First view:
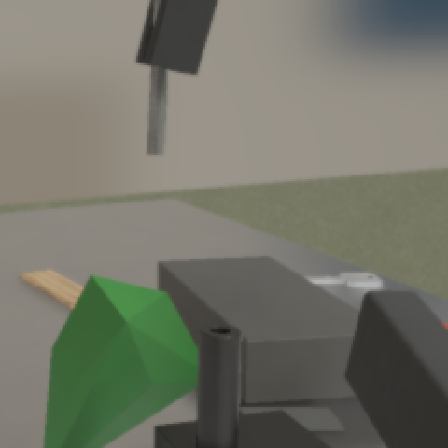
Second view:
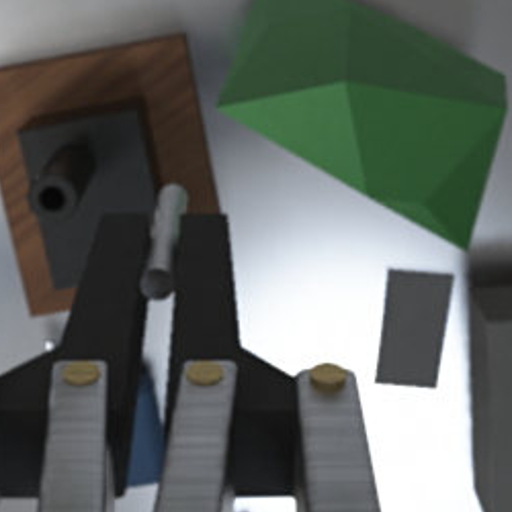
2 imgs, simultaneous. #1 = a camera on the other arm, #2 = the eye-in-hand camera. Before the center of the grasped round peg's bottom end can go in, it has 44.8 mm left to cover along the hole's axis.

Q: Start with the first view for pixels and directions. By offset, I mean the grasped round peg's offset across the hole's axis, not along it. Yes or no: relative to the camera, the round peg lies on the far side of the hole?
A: Yes
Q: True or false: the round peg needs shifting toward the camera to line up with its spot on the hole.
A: True
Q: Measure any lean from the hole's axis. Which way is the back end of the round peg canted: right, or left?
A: It's canted right.
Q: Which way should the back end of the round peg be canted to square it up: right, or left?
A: It should be canted left.
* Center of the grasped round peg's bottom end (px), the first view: (155, 154)
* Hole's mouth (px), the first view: (219, 329)
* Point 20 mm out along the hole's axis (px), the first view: (221, 258)
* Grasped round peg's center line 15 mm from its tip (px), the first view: (158, 103)
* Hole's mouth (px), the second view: (52, 199)
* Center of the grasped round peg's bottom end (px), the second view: (173, 198)
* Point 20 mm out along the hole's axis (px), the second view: (37, 223)
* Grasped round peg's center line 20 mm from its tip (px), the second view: (167, 232)
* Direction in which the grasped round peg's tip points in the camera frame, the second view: [0.00, -0.27, 0.96]
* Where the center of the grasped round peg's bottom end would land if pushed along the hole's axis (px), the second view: (183, 148)
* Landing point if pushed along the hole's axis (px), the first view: (154, 298)
